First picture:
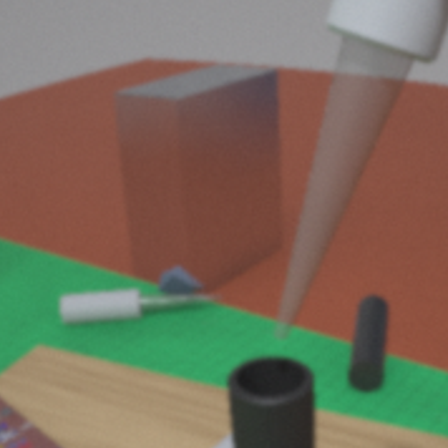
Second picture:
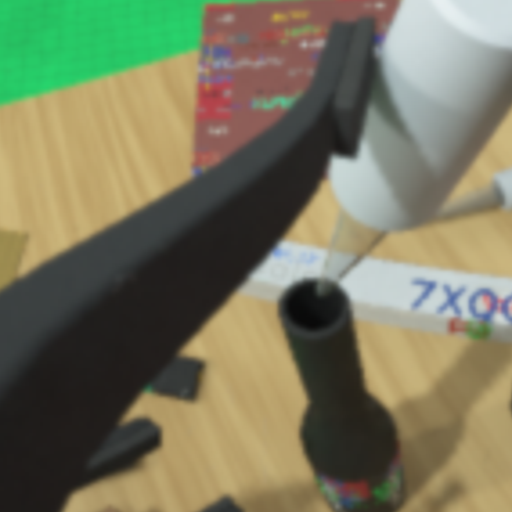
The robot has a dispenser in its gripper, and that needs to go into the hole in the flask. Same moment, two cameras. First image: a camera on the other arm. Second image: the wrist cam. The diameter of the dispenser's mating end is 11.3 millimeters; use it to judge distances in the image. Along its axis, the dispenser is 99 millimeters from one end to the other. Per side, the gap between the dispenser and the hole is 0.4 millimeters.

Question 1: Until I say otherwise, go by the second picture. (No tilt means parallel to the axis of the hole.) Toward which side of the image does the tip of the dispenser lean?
Left
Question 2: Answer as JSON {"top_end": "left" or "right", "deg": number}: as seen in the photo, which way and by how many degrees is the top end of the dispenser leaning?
{"top_end": "right", "deg": 14.5}
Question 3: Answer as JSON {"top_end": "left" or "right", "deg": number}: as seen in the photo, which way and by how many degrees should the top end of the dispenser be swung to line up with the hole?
{"top_end": "left", "deg": 14.5}
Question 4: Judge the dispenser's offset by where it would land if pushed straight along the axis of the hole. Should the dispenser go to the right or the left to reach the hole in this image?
The left
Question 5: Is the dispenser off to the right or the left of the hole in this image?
The right
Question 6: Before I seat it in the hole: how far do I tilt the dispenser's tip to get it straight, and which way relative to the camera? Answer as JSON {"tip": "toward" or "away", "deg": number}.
{"tip": "toward", "deg": 13.0}
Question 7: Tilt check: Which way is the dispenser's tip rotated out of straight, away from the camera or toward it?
The tip is rotated 13.0° away from the camera.
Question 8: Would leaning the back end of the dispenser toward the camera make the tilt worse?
Yes
